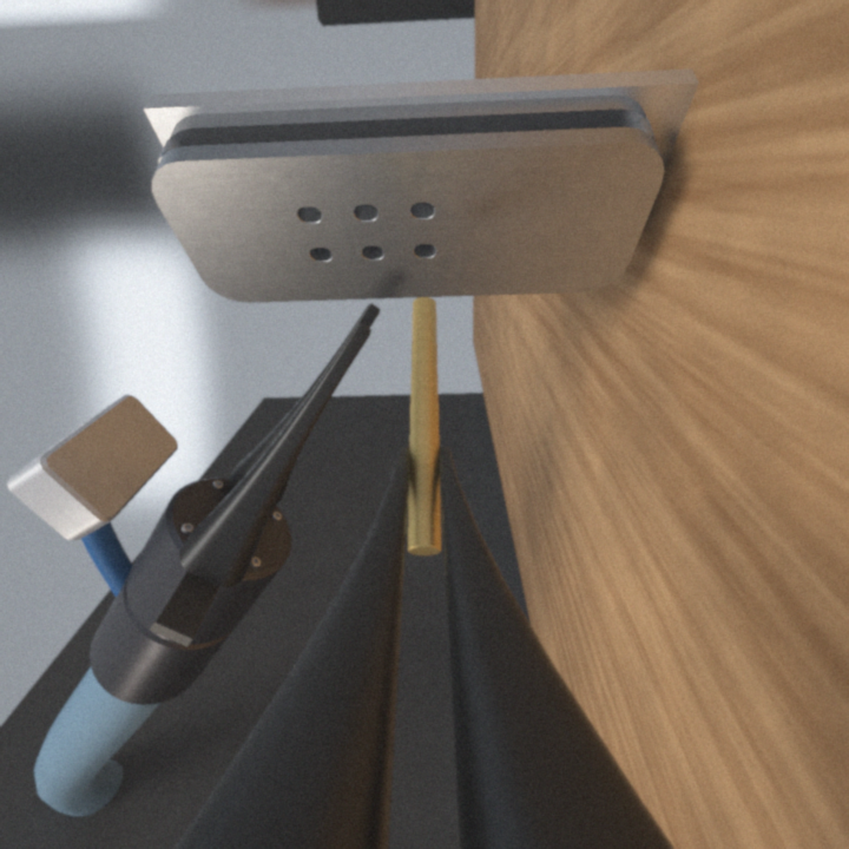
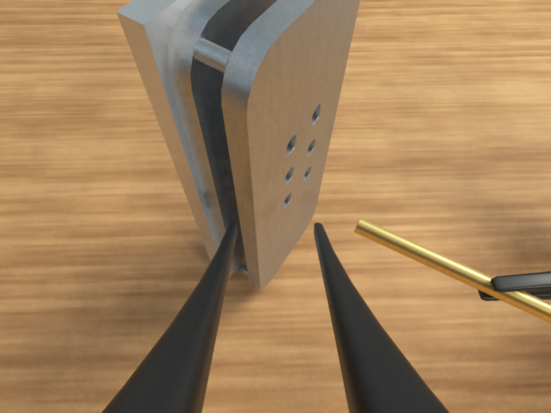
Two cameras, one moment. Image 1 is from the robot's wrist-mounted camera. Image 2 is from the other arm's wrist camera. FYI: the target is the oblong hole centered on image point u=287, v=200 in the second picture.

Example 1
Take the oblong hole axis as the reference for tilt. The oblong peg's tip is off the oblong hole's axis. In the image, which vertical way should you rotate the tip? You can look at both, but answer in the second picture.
Up

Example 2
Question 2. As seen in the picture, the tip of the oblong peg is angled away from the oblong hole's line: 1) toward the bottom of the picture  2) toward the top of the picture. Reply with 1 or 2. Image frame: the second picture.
1

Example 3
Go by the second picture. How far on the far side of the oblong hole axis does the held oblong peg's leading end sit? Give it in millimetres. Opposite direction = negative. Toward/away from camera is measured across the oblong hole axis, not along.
3.1

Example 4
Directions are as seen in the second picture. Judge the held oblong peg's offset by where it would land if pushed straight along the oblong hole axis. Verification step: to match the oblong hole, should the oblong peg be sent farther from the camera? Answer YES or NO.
NO

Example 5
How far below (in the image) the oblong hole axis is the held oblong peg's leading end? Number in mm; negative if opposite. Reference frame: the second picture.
-5.4

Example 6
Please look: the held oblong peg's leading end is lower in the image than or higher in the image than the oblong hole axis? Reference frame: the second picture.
Higher

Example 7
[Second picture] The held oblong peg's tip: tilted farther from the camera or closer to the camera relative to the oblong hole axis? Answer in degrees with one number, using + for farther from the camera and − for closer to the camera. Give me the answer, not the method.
-2.7

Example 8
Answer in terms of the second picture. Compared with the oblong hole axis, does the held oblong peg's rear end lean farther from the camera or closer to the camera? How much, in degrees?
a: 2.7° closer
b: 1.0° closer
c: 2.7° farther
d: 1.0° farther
c
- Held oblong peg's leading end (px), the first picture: (424, 303)
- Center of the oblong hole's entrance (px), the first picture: (424, 251)
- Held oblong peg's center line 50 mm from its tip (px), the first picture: (424, 438)
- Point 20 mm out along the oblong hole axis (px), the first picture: (424, 293)
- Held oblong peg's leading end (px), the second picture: (356, 224)
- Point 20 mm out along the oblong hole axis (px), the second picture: (328, 223)
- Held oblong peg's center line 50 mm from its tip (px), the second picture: (478, 280)
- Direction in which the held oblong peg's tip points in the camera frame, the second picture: [-0.88, -0.42, 0.22]
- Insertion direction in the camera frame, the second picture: [-0.84, -0.48, 0.26]
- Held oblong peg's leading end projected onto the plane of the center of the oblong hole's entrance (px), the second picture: (295, 190)
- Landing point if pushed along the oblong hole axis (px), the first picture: (424, 237)
